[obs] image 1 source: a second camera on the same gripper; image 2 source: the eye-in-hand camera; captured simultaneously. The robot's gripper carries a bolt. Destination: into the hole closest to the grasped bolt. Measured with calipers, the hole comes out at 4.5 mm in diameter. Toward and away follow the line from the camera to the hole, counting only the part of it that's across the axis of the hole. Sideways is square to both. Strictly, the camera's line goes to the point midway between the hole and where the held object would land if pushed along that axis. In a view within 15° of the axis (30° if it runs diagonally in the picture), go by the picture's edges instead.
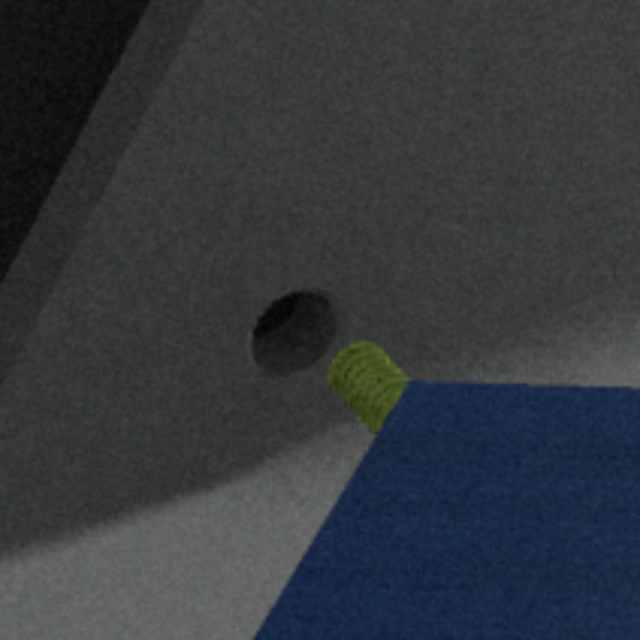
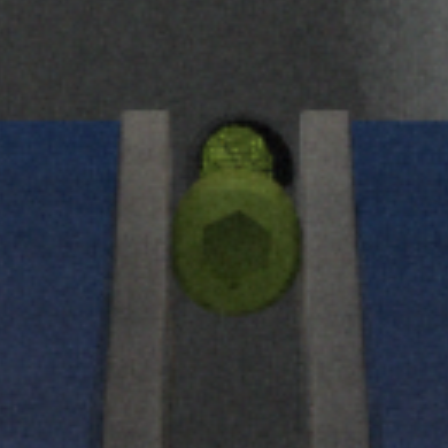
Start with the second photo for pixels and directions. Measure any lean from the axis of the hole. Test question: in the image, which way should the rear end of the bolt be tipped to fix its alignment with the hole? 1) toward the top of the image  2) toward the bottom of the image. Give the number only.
2

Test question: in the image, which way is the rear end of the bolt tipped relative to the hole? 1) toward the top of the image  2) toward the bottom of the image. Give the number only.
1

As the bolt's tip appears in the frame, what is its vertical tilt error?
Tip tilted down

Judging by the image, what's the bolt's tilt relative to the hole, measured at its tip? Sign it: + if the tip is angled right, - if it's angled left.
-6°

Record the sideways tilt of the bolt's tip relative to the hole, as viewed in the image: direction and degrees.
Left, 6°

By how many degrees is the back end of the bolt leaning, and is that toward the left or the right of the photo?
6°, toward the right.

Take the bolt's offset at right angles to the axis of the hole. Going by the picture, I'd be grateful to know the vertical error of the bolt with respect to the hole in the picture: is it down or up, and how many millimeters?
Up, 1.2 mm
